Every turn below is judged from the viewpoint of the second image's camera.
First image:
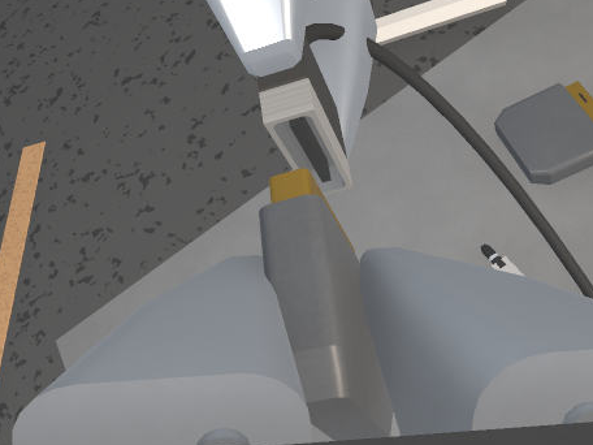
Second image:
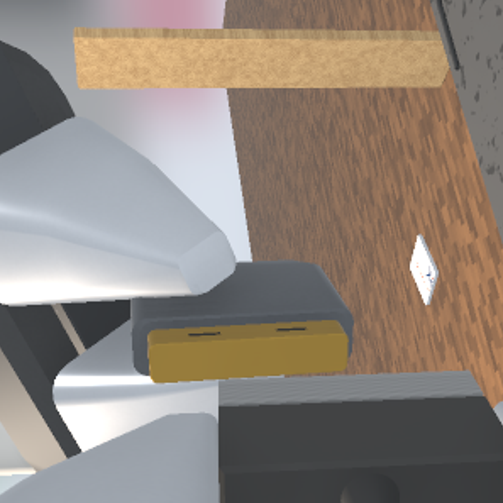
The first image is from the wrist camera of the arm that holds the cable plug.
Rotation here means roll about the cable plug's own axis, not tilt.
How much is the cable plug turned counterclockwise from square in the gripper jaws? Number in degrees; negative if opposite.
-22
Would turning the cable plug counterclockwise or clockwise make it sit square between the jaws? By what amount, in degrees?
Counterclockwise, 22°
